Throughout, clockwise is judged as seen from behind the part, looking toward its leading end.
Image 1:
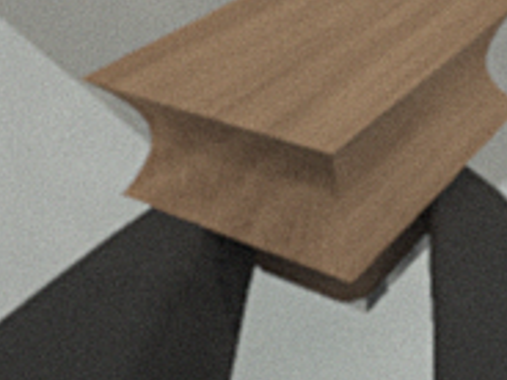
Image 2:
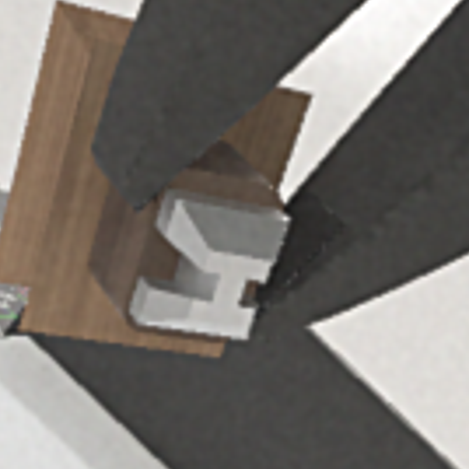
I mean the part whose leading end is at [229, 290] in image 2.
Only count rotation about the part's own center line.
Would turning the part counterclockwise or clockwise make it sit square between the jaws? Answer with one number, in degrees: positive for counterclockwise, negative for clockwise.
31
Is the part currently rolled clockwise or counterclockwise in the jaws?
Clockwise
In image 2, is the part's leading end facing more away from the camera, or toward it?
Toward
